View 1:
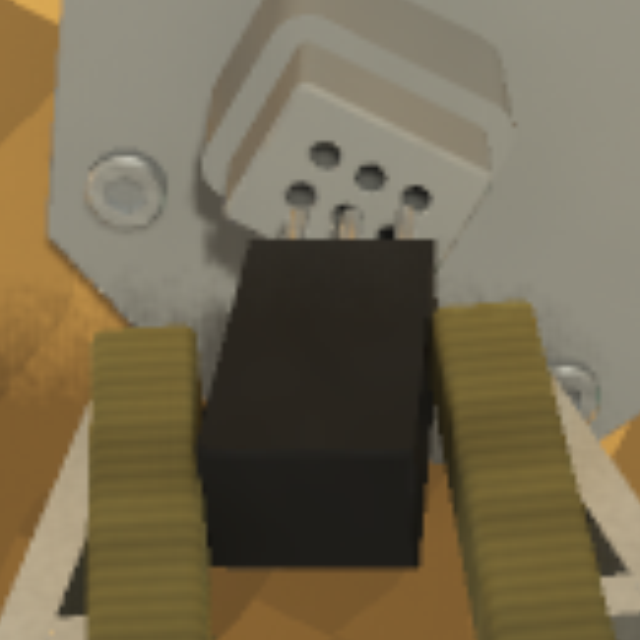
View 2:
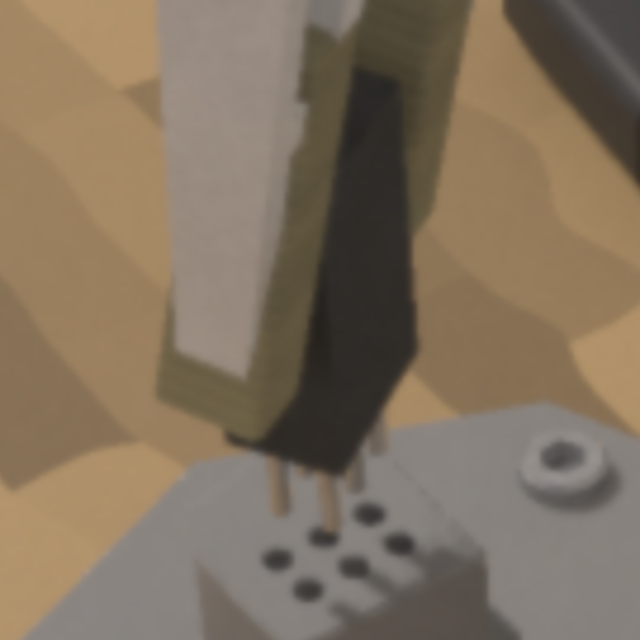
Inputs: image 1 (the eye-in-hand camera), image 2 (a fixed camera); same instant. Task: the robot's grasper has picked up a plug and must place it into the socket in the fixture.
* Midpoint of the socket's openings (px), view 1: (358, 199)
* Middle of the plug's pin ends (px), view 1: (354, 239)
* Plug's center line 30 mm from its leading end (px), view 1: (310, 495)
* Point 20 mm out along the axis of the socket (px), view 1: (359, 337)
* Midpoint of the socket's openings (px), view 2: (340, 550)
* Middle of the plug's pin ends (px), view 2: (330, 478)
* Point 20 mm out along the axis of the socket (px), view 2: (322, 318)
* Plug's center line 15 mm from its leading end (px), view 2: (315, 316)
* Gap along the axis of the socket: 6.6 mm
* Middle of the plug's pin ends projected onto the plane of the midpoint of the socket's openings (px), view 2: (335, 552)
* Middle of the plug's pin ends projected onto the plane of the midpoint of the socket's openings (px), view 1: (354, 197)
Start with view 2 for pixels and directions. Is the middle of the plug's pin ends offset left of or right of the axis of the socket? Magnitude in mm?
Left, 0.3 mm
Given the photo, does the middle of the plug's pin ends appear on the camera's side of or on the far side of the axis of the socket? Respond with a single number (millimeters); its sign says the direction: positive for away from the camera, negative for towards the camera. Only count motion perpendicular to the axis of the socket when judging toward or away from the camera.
-0.1
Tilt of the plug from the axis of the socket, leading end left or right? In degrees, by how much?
Right, 1°
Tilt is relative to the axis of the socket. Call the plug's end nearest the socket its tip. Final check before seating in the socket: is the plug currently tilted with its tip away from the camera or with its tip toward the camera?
It is tilted with its tip 5° away from the camera.
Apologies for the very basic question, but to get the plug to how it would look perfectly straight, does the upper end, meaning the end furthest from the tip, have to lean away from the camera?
Yes
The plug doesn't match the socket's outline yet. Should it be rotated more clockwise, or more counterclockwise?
It should be rotated more clockwise.
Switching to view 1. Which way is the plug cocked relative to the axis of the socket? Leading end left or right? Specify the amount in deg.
Right, 5°
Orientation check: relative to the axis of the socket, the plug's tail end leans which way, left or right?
Left
